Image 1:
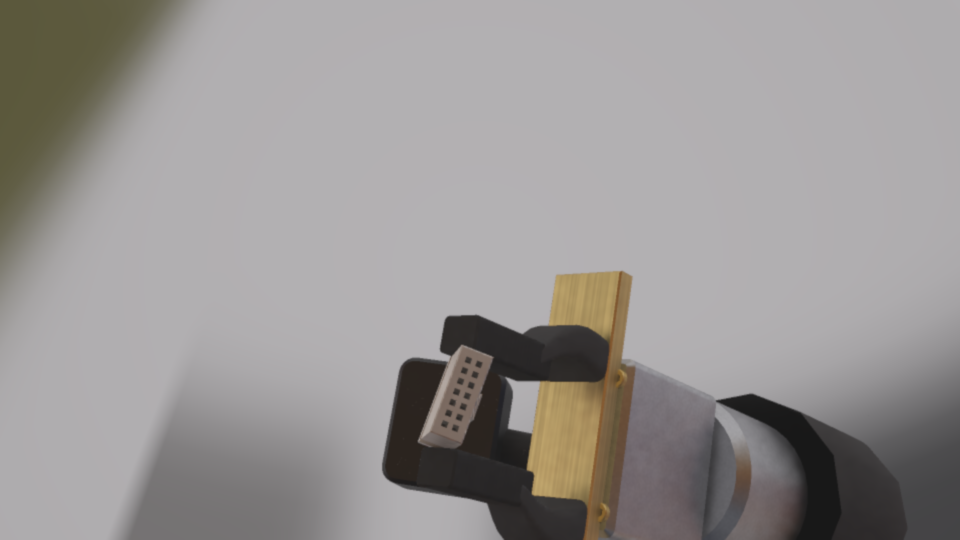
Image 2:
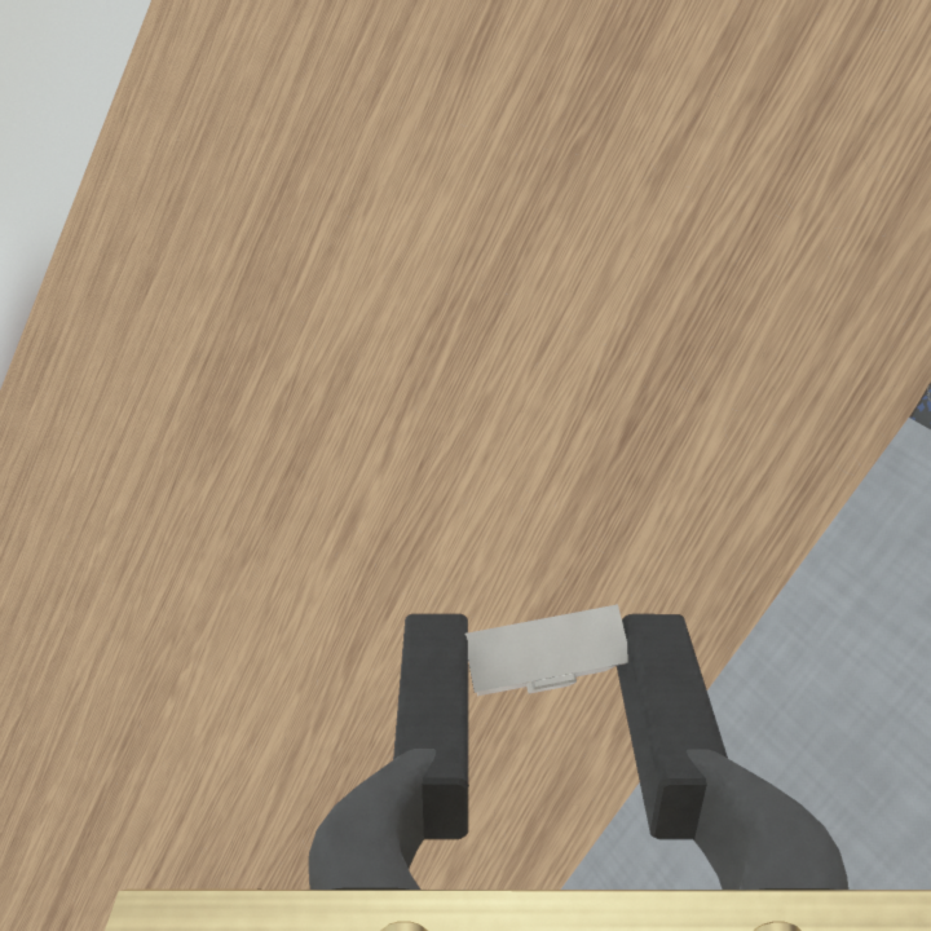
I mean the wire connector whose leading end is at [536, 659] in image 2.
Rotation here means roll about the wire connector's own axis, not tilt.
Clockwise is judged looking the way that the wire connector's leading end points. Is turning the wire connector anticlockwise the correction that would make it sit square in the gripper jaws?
No
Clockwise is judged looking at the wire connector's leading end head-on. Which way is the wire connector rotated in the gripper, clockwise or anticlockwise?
Clockwise
